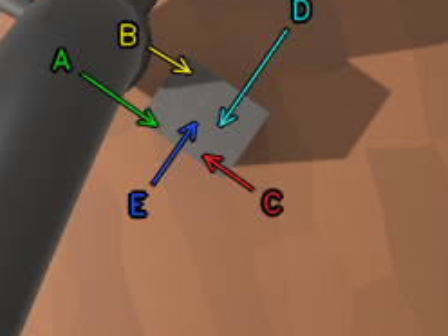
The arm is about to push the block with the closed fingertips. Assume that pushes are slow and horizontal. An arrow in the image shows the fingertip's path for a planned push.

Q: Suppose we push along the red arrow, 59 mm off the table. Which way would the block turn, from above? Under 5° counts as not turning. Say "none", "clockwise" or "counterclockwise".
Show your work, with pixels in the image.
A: The push goes from (251, 189) to (205, 156).
In the image, it goes mostly left.
The center of mass is at (203, 113).
The push's line passes below the center of mass.
Pushing left, below the center of mass, turns it clockwise.
Answer: clockwise
